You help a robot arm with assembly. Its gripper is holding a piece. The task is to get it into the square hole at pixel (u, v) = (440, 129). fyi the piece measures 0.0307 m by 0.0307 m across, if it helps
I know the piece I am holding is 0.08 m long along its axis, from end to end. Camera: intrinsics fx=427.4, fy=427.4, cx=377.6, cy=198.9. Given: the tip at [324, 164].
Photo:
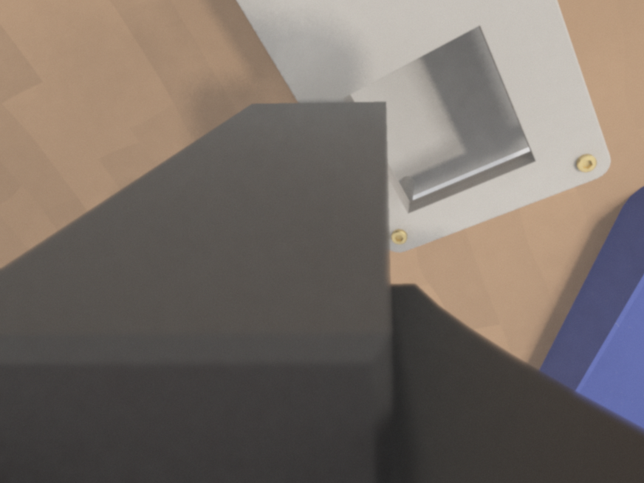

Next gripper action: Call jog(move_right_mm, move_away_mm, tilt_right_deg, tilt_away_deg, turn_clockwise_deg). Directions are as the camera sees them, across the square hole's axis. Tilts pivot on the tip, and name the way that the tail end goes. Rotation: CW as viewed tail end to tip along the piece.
jog(24.0, -15.8, -5, 5, -27)
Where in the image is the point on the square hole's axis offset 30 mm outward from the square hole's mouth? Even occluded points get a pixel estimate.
[440, 180]
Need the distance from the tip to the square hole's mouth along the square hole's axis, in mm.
6.8 mm
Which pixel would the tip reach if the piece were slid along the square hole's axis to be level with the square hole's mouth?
[330, 155]
